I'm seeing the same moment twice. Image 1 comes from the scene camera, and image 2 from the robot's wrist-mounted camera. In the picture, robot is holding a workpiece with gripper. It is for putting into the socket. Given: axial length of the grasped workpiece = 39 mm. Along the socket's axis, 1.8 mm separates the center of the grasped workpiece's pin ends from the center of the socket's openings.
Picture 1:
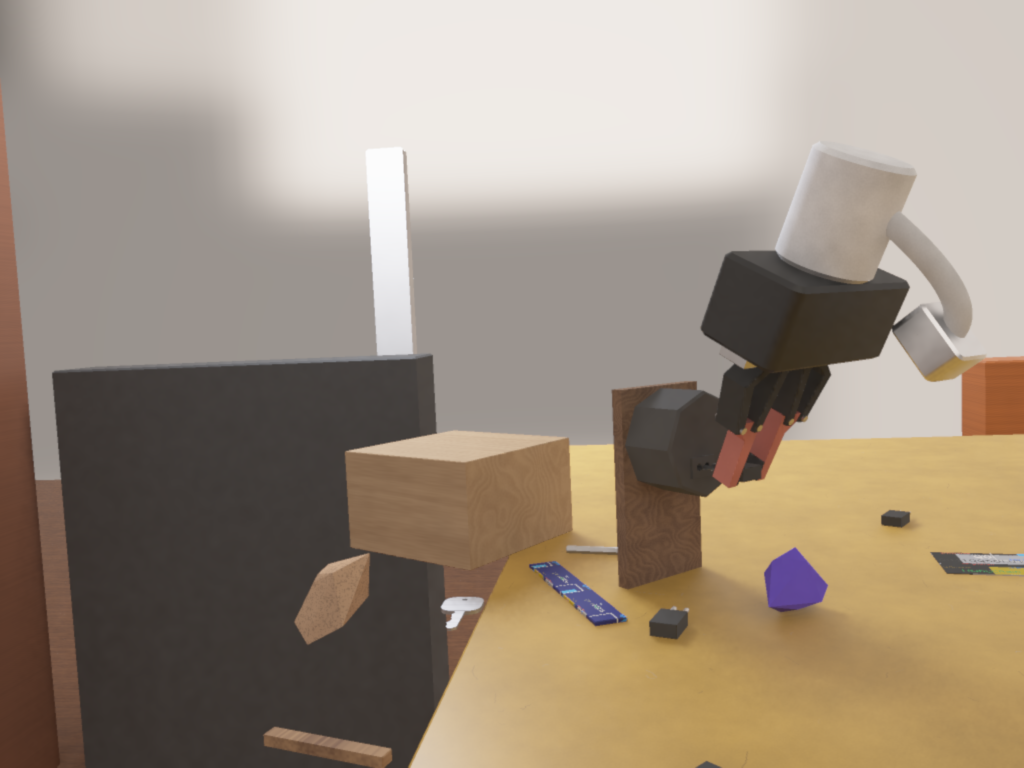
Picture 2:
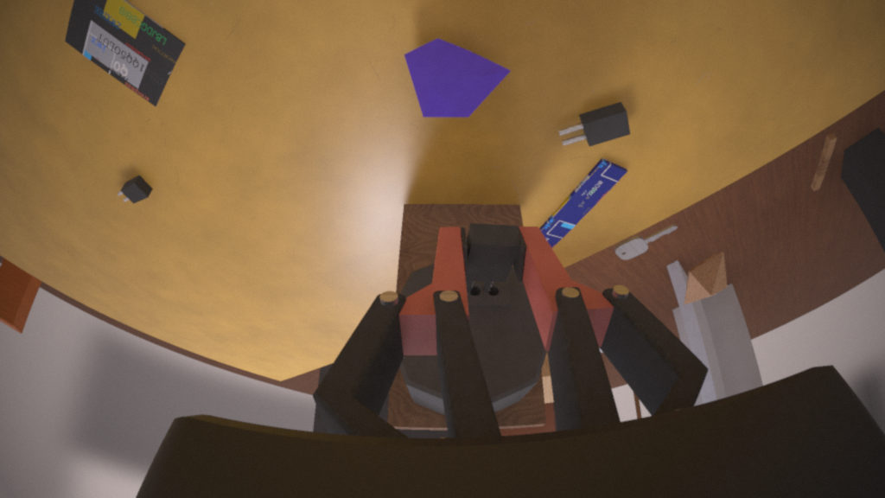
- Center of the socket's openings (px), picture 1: [703, 466]
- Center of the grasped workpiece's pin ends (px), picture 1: [708, 466]
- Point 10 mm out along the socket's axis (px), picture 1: [715, 468]
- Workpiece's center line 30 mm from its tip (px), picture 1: [741, 472]
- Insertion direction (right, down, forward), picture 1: [-0.60, -0.03, 0.80]
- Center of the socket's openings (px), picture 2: [484, 290]
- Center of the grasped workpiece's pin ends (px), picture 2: [477, 288]
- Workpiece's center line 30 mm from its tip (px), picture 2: [490, 249]
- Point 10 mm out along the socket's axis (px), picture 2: [486, 279]
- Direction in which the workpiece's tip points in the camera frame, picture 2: [-0.09, 0.58, 0.81]
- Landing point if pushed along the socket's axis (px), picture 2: [477, 290]
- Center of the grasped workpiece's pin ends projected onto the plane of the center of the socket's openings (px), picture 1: [706, 466]

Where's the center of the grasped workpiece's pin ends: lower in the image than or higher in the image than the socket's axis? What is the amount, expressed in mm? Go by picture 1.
Higher, 0.6 mm

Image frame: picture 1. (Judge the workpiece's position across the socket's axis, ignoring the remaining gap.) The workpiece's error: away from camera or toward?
Away from the camera.

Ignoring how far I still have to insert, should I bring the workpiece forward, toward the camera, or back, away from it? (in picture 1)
I should bring it forward.

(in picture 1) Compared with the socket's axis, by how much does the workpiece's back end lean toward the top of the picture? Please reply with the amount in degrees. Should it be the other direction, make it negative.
-1.1

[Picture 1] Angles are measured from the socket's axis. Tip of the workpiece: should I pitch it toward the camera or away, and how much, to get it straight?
Toward, 5.1°

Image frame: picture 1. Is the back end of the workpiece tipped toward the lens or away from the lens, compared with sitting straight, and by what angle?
Toward the lens, 5.1°
